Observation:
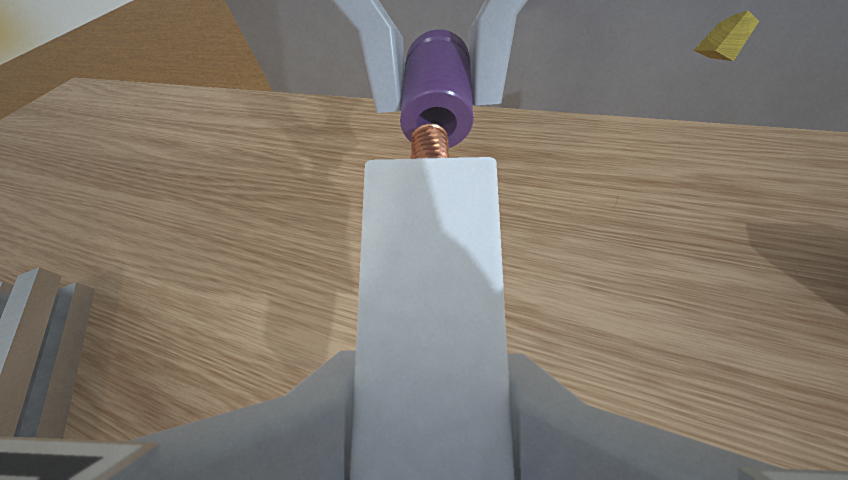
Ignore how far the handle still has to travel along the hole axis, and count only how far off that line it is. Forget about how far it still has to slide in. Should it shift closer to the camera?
Yes

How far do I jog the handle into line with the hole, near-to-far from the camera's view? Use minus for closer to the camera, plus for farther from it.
-0.7 mm

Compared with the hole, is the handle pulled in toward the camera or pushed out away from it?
Pushed out

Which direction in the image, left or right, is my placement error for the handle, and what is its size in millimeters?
Left, 1.8 mm
